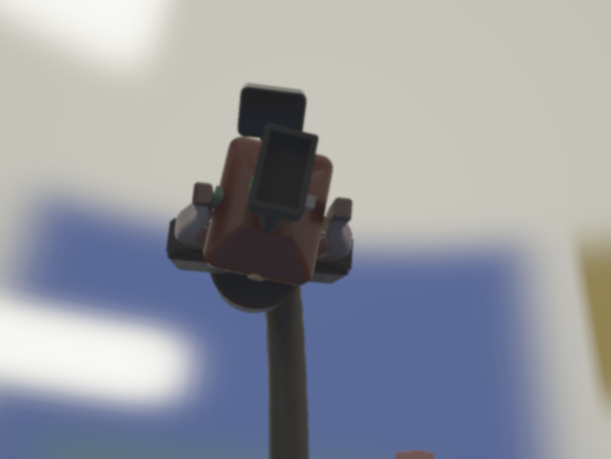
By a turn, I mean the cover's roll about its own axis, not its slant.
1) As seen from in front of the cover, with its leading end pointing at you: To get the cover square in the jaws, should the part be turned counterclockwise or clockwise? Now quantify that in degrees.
7 degrees counterclockwise
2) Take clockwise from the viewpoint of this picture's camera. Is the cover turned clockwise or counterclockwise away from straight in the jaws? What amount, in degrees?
7 degrees clockwise
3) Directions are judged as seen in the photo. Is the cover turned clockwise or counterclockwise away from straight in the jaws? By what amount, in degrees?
7 degrees clockwise
